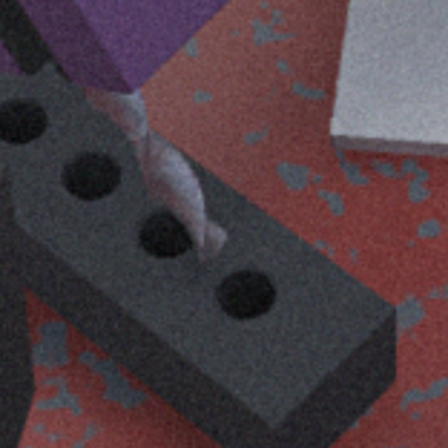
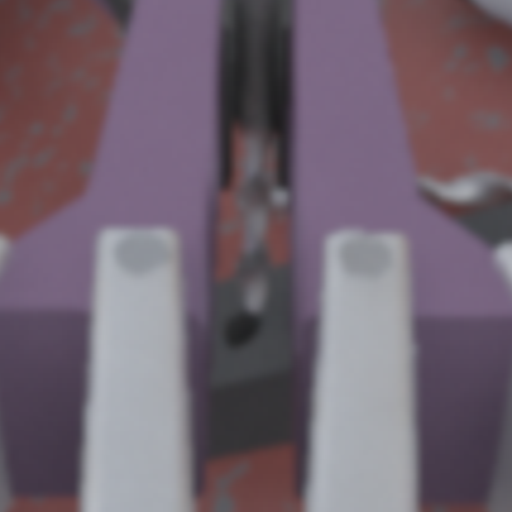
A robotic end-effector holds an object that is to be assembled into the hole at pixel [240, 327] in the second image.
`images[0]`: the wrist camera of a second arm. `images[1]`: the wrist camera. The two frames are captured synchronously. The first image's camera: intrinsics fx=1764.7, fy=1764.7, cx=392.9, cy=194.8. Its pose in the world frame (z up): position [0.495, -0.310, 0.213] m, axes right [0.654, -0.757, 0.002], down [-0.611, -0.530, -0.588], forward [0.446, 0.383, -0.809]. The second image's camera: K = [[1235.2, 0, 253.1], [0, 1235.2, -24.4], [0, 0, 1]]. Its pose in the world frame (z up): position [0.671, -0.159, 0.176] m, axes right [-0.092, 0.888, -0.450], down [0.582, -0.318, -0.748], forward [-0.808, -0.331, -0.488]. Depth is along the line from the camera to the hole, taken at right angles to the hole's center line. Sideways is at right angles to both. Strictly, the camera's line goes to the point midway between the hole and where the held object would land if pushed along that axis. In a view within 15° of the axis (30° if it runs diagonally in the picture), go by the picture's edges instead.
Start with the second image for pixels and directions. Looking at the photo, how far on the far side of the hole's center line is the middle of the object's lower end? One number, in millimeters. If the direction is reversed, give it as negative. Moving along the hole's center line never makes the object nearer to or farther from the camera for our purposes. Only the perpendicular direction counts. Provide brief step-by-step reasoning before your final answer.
The second image: leading end at x=252, y=298, hole at x=240, y=327
The first image: leading end at x=212, y=248, hole at x=245, y=292
Let g be the gap along the axis, d the offset away from the second image's camera, and s the offset to the right in the second image
s ≈ 3.6 mm
In the second image it looks 2.0 mm out along the axis: 0.74 g + 0.67 d - 0.01 s = 2.0
In the first image it looks 5.0 mm out along the axis: 0.55 g - 0.8 d + 0.24 s = 5.0
Solving: g = 4.6 mm, d = -2.0 mm
So: -2.0
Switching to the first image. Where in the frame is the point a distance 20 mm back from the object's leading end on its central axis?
x=120, y=104
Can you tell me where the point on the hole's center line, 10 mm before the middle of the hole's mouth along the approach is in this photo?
x=239, y=238
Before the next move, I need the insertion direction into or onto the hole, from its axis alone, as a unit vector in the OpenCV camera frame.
[0.00, 0.59, 0.81]
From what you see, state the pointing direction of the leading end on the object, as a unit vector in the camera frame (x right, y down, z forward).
[0.39, 0.72, 0.58]
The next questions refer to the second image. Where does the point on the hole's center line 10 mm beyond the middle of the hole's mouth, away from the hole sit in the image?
x=207, y=281
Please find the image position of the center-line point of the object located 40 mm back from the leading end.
x=256, y=58
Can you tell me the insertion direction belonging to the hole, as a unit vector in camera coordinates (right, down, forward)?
[0.45, 0.75, 0.49]
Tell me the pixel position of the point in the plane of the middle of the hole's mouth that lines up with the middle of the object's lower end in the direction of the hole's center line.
x=267, y=318
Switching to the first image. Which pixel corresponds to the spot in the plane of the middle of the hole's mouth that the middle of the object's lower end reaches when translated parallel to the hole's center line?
x=215, y=273
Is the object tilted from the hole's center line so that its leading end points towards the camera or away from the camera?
towards
